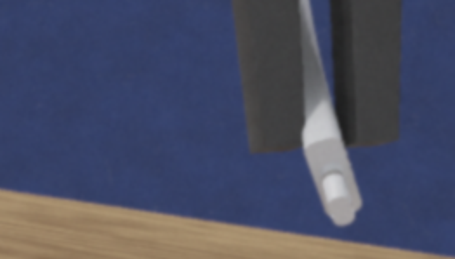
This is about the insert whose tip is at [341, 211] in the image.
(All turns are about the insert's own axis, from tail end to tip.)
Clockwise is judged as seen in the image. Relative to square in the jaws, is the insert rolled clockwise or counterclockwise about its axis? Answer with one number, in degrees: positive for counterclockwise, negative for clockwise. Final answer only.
19
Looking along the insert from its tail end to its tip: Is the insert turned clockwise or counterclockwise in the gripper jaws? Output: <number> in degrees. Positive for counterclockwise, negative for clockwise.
-19
